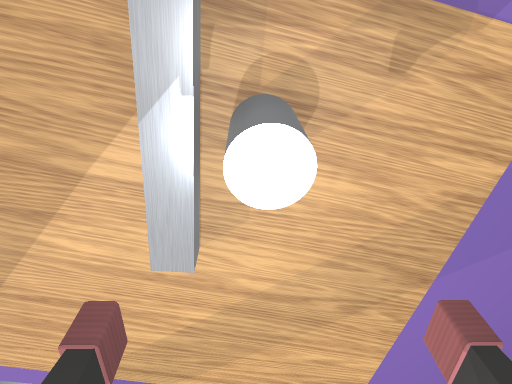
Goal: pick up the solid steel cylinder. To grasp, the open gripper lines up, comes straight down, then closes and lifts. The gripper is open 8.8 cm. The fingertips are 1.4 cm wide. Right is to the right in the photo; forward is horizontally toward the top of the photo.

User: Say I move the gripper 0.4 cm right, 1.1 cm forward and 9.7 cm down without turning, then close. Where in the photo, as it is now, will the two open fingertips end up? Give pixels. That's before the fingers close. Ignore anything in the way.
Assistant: [188, 159] and [351, 161]

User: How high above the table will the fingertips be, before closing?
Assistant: 6.4 cm

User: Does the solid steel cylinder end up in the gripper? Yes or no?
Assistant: Yes

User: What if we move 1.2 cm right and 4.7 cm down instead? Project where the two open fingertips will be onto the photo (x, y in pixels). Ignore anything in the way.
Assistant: [191, 228] and [401, 229]

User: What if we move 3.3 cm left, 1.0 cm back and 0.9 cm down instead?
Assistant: [37, 323] and [310, 322]

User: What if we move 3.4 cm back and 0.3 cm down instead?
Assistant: [146, 383] and [399, 380]

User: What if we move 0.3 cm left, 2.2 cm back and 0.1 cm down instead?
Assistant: [129, 366] and [402, 363]

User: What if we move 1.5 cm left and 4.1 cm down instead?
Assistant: [120, 238] and [342, 239]

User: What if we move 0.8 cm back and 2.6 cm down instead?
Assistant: [152, 280] and [389, 279]
